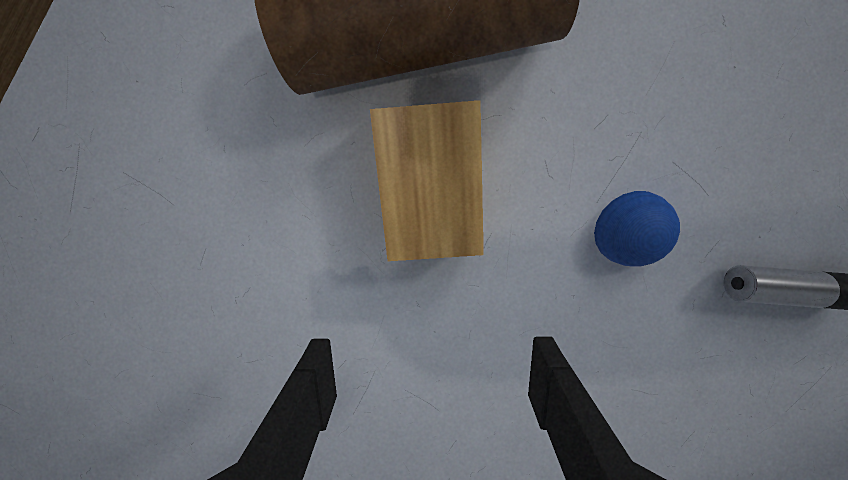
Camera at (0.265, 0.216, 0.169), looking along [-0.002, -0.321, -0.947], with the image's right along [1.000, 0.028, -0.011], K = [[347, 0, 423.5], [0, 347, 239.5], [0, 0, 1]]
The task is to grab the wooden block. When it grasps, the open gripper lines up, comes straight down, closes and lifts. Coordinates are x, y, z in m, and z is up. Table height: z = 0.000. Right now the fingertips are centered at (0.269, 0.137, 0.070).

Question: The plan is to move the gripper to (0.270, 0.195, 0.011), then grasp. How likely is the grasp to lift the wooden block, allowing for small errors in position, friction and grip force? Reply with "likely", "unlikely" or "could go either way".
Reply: likely

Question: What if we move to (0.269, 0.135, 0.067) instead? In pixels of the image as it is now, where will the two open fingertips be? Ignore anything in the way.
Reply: (336, 366) and (527, 365)

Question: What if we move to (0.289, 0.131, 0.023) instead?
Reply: (400, 314) and (542, 313)

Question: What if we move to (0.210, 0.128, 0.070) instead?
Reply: (167, 384) and (357, 383)

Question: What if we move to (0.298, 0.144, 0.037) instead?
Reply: (421, 303) and (578, 302)

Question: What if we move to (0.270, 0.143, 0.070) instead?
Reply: (335, 352) and (534, 351)

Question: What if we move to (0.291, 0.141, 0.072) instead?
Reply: (396, 362) and (597, 360)

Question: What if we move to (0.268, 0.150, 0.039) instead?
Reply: (349, 293) and (511, 291)

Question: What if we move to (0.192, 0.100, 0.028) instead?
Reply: (205, 367) and (340, 366)
